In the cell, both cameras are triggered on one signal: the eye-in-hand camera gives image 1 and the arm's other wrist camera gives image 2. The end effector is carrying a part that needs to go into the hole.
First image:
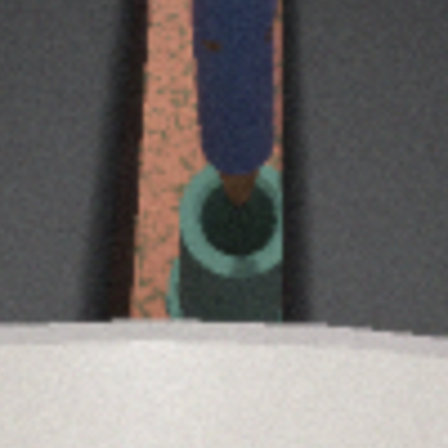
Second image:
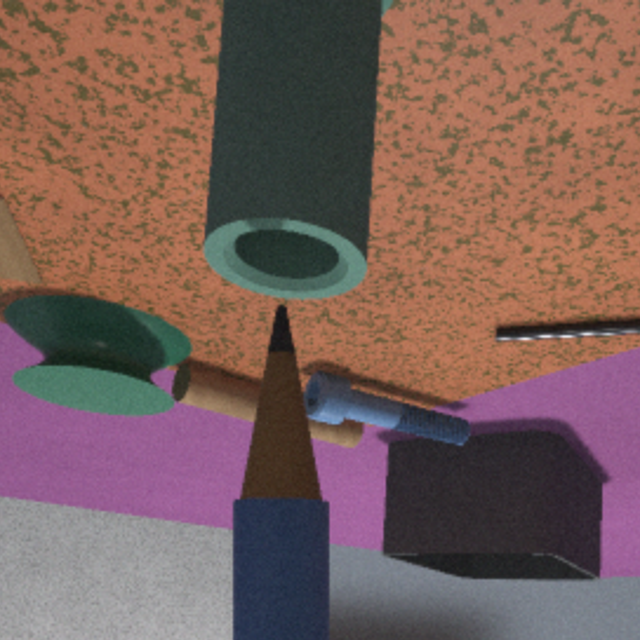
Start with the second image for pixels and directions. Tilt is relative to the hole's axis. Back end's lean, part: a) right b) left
a
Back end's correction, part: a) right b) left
b
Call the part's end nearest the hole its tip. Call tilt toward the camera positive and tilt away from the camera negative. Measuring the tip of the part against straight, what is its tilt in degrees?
+5°
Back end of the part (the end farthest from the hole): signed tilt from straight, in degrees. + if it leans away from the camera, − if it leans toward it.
5°
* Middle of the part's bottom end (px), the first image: (239, 210)
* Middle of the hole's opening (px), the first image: (238, 215)
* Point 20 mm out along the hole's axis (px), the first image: (243, 168)
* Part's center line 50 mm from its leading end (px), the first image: (234, 37)
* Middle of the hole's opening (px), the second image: (286, 263)
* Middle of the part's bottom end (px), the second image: (281, 306)
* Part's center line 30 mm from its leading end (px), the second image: (281, 563)
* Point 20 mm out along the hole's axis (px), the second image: (274, 426)
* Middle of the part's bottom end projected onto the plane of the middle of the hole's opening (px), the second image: (284, 257)
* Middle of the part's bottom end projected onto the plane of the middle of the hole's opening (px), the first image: (238, 224)
